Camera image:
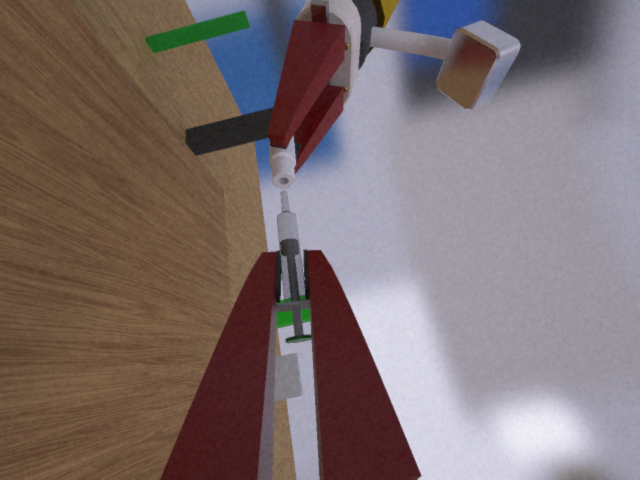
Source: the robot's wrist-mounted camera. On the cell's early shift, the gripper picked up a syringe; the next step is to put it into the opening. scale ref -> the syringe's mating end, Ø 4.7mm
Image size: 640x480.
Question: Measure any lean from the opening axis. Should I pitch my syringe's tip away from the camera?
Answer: Yes.

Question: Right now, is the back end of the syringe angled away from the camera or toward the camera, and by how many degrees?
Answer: Away from the camera, 8 degrees

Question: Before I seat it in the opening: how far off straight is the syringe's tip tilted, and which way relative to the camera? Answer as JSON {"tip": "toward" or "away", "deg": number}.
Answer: {"tip": "toward", "deg": 8}

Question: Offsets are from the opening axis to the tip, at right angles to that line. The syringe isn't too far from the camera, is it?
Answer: No, it isn't.

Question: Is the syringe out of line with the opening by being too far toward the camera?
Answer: Yes

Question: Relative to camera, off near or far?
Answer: Near

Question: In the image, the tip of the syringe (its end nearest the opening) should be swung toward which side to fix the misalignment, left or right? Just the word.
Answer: right
